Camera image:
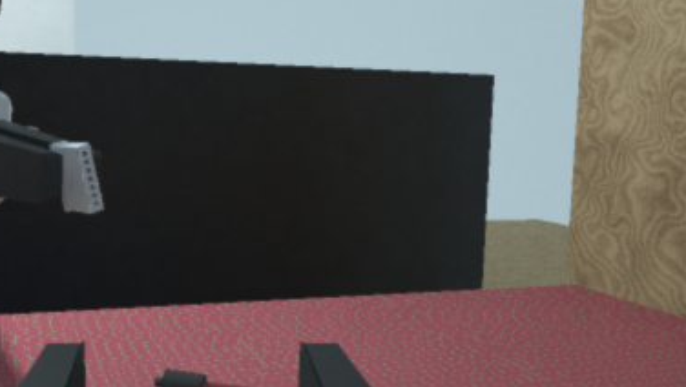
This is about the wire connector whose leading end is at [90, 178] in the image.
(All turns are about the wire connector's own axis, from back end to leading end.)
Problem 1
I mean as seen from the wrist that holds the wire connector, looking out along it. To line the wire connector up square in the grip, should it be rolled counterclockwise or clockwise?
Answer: Counterclockwise
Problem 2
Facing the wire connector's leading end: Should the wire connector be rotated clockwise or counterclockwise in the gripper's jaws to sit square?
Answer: Clockwise
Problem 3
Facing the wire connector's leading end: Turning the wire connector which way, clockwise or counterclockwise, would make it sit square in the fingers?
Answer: Clockwise
